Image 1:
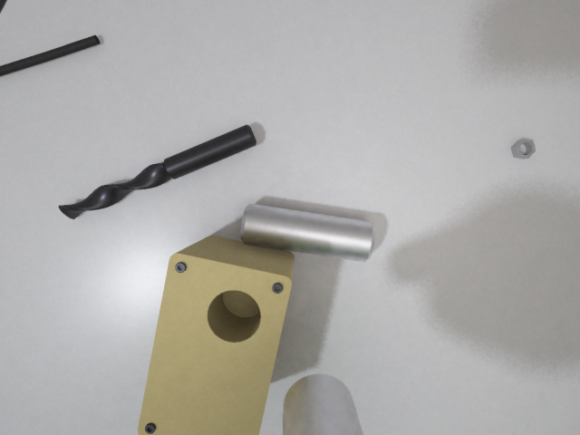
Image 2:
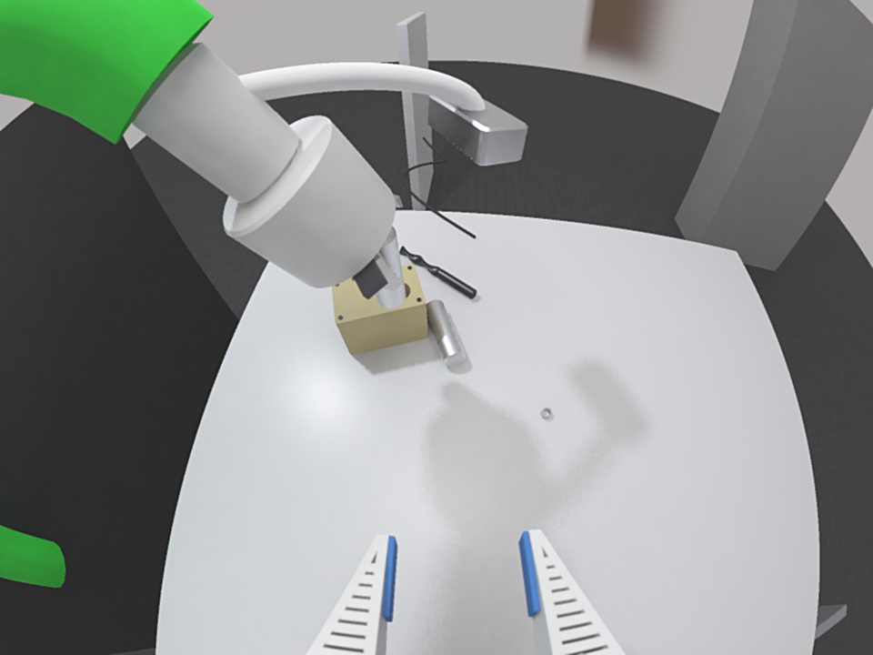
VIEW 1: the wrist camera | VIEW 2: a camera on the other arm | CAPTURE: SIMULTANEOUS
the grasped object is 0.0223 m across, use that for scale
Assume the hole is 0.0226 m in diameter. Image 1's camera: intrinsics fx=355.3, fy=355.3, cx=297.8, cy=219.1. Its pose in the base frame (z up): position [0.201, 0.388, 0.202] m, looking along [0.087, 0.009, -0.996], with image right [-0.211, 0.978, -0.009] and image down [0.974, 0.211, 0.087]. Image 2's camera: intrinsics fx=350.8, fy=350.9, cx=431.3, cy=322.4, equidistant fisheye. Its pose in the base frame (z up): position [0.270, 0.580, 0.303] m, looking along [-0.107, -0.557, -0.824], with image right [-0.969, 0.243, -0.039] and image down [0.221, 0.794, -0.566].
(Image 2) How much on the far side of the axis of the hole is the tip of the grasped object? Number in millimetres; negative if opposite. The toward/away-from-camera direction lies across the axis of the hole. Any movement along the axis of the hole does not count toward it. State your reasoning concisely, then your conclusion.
Image 2: tip at (391, 298), hole at (398, 291)
Image 1: tip at (317, 403), hole at (234, 316)
Let g be the gap along the axis, d the offset away from image 2's camera, and s the offset to the right in image 2
s ≈ -6.6 mm
In image 2 it looks -4.4 mm out along the axis: 0.65 g + 0.76 d + 0.01 s = -4.4
In image 1 it looks 36.8 mm across the axis (right is positive): -0.97 d - 0.24 s = 36.8
Solving: g = 35.8 mm, d = -36.3 mm
Final answer: -36.3
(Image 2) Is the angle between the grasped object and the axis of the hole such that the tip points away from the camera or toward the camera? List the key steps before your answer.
If it were straight, the grasped object would be seen about 39° from end-on
It's seen about 37° from end-on
Its tail end leans 39 - 37 = 2° toward the camera, so its tip points away from the camera
Final answer: away
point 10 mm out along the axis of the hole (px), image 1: (229, 325)
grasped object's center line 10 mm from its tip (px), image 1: (320, 424)
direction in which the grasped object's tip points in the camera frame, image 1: [-0.03, -0.10, 0.99]
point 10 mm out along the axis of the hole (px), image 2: (397, 284)
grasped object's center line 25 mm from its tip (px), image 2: (387, 277)
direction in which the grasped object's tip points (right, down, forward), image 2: [0.03, 0.53, 0.85]
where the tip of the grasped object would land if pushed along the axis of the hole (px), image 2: (397, 324)
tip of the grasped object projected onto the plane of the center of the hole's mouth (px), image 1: (313, 352)
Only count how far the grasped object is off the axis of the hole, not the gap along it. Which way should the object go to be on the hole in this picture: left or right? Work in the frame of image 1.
left
